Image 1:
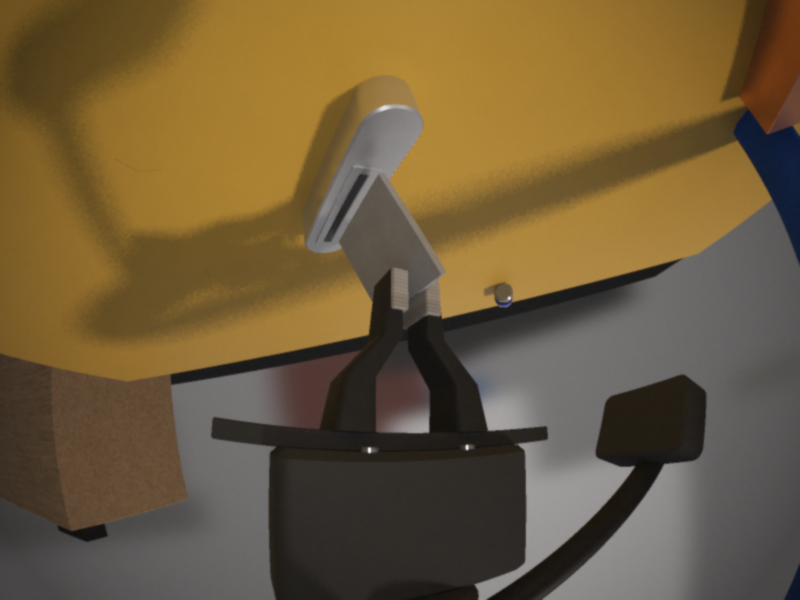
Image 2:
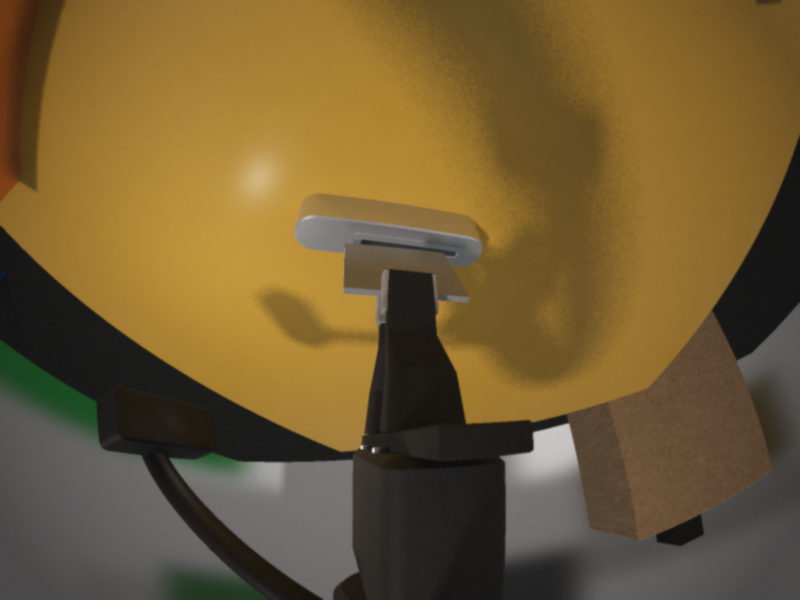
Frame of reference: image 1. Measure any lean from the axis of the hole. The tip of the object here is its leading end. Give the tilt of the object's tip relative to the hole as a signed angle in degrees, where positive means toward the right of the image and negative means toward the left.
-19°

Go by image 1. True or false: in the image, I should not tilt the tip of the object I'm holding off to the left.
True

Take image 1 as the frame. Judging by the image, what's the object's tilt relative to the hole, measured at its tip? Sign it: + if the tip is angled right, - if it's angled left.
-19°

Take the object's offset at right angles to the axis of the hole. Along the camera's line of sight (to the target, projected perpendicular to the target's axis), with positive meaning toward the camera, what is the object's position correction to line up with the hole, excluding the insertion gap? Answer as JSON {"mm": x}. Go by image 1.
{"mm": -6.7}

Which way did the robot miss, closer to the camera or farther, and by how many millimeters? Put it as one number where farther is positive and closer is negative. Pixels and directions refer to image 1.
-6.7 mm

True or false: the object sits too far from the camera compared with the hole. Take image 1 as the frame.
False

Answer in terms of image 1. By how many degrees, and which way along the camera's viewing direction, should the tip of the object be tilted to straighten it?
9° away from the camera

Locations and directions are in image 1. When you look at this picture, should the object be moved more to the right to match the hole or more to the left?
left

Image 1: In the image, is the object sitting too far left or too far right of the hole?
Right

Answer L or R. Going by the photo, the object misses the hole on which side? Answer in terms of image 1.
R
